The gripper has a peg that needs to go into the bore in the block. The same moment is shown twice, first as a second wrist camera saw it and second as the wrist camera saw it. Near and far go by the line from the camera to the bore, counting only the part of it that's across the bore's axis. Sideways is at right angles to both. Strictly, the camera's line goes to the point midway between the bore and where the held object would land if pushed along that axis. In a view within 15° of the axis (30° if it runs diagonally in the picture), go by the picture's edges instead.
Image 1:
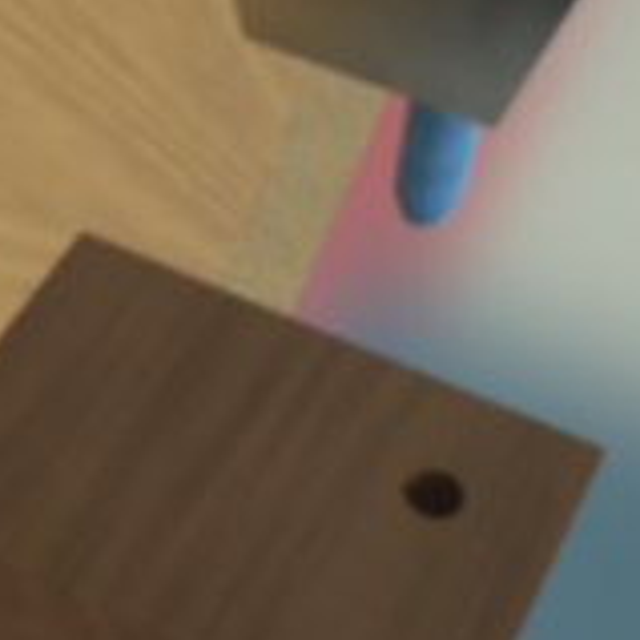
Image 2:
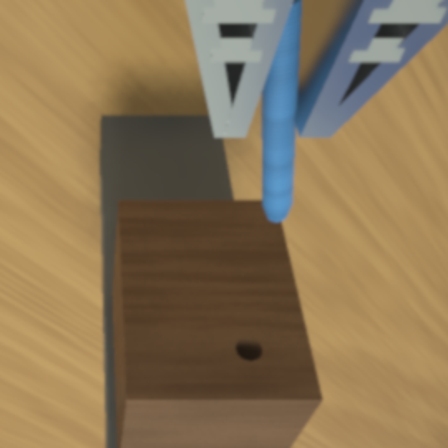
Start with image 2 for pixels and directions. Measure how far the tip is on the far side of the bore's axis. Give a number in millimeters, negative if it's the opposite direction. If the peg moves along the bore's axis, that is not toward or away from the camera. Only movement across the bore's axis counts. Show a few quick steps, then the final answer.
Image 2: tip at [277, 214], bore at [249, 349]
Image 1: tip at [423, 208], bore at [434, 493]
Let g be the gap along the axis, d the offset away from image 2's camera, and s the offset to the right in image 2
s ≈ -3.4 mm
In image 2 it looks 19.8 mm out along the axis: 0.57 g + 0.82 d + 0.02 s = 19.8
In image 1 it looks -7.2 mm across the axis (right is positive): -0.87 d + 0.49 s = -7.2
Solving: g = 25.7 mm, d = 6.4 mm
Answer: 6.4

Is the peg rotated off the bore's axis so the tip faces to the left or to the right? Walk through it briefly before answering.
Tip at [277, 214]
20 mm back along its center line: [279, 98]
If it were straight, that would be at [319, 97]
The difference has a component of 36.7 px to the left
At about 8.47 px/mm, that's 36.7 / 8.47 = 4.3 mm
Its back end leans asin(4.3 / 20) = 12° that way, so its tip points to the right
Answer: right
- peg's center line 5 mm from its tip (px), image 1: [433, 158]
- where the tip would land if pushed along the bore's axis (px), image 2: [241, 315]
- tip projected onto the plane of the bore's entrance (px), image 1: [343, 458]
